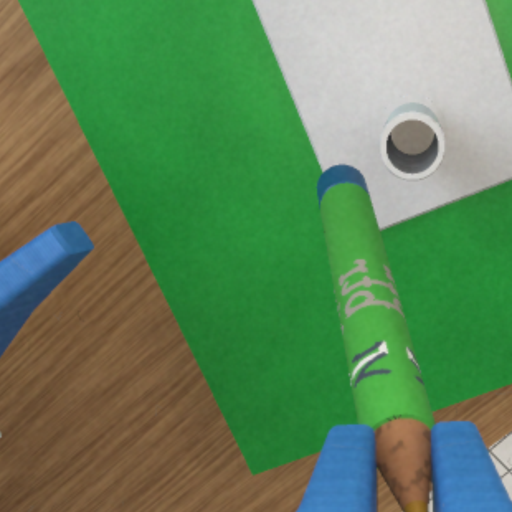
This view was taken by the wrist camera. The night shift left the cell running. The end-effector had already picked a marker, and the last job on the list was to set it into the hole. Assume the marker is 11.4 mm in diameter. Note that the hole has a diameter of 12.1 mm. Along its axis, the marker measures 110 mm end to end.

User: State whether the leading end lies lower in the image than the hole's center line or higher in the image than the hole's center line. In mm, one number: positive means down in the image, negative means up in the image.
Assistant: +8.5
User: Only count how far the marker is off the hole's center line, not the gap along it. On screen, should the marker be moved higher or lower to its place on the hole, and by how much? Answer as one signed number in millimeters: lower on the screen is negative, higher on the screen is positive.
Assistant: +8.5 mm
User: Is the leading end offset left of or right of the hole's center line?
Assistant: left
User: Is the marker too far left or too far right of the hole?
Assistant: left
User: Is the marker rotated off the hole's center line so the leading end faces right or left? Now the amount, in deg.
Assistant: left, 9.4°
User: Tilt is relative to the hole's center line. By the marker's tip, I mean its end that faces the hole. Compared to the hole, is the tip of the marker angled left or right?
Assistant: Left.
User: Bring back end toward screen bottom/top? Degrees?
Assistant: Toward screen top, 16.6°
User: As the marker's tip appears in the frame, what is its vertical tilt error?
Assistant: Tip tilted up
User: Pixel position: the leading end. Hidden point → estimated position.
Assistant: [341, 186]
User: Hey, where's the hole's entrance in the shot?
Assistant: [412, 147]
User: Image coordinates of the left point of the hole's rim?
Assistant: [386, 146]
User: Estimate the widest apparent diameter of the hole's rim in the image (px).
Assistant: 54 px
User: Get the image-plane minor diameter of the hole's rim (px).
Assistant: 52 px
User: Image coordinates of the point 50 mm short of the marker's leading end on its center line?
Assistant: [367, 299]
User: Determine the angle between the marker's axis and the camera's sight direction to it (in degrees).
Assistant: 24.7°
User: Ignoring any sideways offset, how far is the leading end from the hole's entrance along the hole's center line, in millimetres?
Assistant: Can't tell exactly from nearly end-on: about 0 to 6 mm. A look from the side would help.
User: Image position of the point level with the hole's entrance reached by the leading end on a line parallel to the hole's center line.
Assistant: [342, 184]
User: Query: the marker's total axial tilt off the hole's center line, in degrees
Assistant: 19.2°
